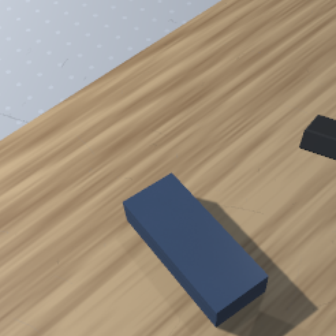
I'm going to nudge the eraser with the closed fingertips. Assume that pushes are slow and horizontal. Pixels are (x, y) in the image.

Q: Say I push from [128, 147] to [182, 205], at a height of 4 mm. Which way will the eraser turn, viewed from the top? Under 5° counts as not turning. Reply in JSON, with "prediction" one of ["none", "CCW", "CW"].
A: {"prediction": "CW"}
